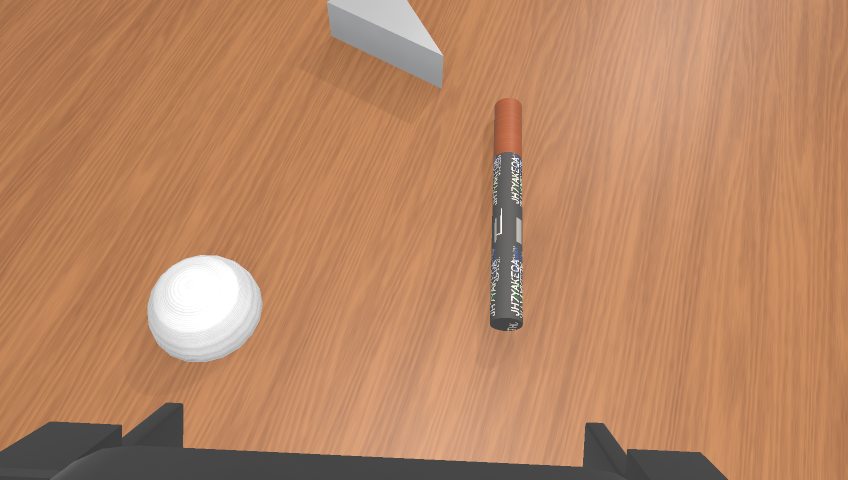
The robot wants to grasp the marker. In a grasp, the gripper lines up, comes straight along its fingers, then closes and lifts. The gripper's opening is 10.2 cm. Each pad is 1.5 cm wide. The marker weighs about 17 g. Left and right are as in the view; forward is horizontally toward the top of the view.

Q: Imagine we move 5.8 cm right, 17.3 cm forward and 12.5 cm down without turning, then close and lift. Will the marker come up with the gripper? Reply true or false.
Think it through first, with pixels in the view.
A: Open fingertips: [415, 174] and [599, 182]
Their height above the table: 1.0 cm
Way in: clear.
The fingers overlap it by 1.3 cm from their tips.
Width at the pads: 1.5 cm
Once gripped, the pads press on it head-on.
Weight: about 17 g
Center of mass: [507, 204]
The pads can hold that.
Answer: true

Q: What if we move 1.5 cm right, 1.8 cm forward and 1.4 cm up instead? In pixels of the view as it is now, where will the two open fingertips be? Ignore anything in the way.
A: [239, 346] and [646, 365]

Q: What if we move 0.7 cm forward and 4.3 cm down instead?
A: [228, 446] and [550, 462]

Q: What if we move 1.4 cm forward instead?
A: [193, 380] and [577, 398]

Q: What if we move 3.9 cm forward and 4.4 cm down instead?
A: [242, 350] and [541, 363]

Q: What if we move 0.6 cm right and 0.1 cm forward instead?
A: [207, 430] and [606, 449]
